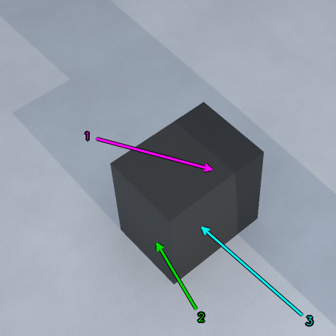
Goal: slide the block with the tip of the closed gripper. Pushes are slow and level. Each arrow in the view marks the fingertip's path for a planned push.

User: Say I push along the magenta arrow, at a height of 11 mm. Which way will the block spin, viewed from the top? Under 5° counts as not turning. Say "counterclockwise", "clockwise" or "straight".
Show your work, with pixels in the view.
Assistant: The push goes from [97, 138] to [211, 169].
In the view, it goes mostly right.
The center of mass is at [188, 192]. Projected to the push's height, it's at [189, 210].
The push's line passes above the center of mass.
Pushing right, above the center of mass, turns it clockwise.
Answer: clockwise
